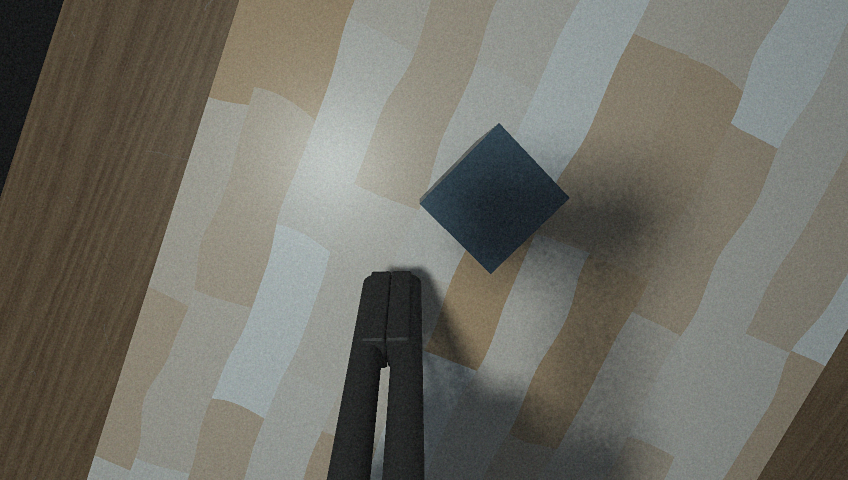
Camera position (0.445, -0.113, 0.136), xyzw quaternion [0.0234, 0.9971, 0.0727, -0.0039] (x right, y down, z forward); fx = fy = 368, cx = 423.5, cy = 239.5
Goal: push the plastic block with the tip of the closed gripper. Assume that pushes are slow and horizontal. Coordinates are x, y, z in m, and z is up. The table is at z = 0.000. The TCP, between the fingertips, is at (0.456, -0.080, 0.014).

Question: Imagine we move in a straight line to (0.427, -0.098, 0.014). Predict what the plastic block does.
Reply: It slides, and turns counterclockwise by about 25° (seen from above).

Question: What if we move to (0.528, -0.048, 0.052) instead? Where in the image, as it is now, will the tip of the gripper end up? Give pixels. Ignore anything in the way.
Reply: (100, 461)

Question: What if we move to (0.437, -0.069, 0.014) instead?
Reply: (448, 314)
